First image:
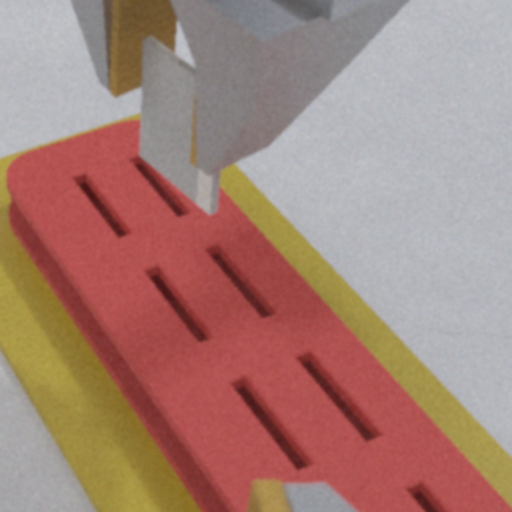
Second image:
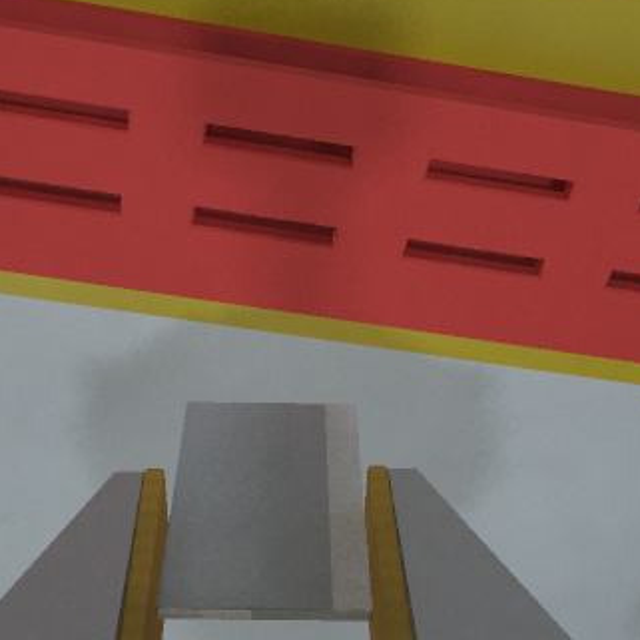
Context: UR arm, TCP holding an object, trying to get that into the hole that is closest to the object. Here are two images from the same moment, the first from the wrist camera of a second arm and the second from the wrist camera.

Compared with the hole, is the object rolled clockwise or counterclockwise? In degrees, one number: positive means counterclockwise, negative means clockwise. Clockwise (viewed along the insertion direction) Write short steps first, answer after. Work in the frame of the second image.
Across its leading end, its midline runs from (187, 406) to (355, 408)
Matched to the hole, that would run from (188, 396) to (354, 418)
So it's rolled about 9° counterclockwise
Final answer: 9
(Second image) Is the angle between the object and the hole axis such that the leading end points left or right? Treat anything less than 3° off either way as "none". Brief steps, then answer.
Leading end at (271, 407)
30 mm back along its center line: (264, 598)
If it were straight, that would be at (261, 601)
The difference has a component of 3.0 px right
At about 8.81 px/mm, that's 3.0 / 8.81 = 0.3 mm
Its rear end leans asin(0.3 / 30) = 1° that way, so its leading end points left
Final answer: none
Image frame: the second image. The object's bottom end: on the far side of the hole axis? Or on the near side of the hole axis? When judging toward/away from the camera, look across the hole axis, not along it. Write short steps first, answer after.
The second image: leading end at (271, 407), hole at (264, 227)
The first image: leading end at (177, 183), hole at (178, 301)
Let g be the gap along the axis, d the offset away from the second image's camera, and s the offset to the right in the second image
s ≈ 3.0 mm
In the second image it looks 25.4 mm out along the axis: 0.56 g + 0.83 d - 0.01 s = 25.4
In the first image it looks 25.2 mm out along the axis: 0.7 g - 0.43 d - 0.57 s = 25.2
Solving: g = 40.5 mm, d = 3.3 mm
Final answer: far side
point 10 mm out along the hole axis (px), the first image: (178, 271)
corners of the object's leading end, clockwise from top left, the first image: (139, 156), (146, 152), (217, 212), (209, 216)
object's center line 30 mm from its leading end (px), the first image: (183, 71)
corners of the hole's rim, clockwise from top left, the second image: (194, 207), (337, 229), (332, 246), (192, 225)
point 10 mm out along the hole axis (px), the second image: (261, 260)
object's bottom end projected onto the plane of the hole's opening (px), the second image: (280, 244)
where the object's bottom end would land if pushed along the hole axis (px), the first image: (173, 315)
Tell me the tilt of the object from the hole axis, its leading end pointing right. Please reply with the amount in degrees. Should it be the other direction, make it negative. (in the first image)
-1
